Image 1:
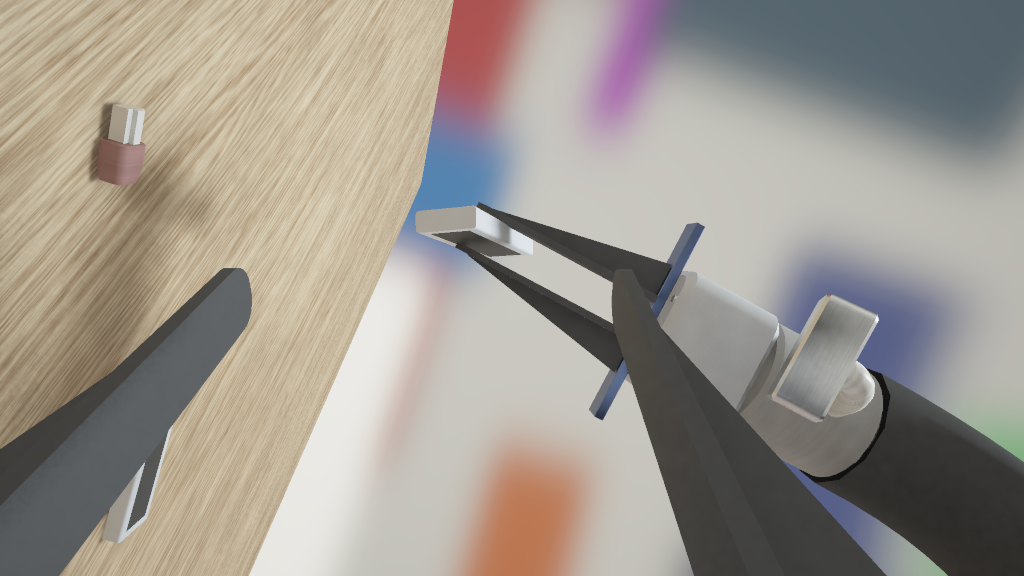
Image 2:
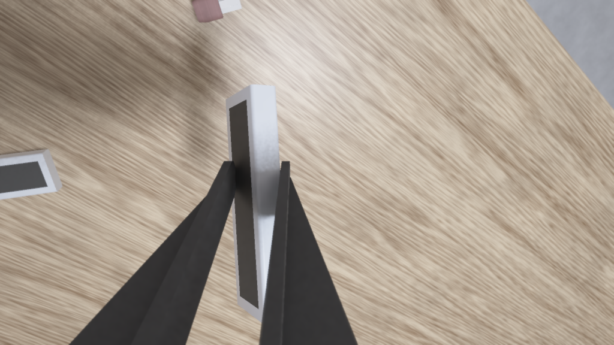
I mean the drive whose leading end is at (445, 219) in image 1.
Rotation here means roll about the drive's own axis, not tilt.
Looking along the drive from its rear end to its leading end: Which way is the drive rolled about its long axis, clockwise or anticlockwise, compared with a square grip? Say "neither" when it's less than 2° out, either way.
Clockwise
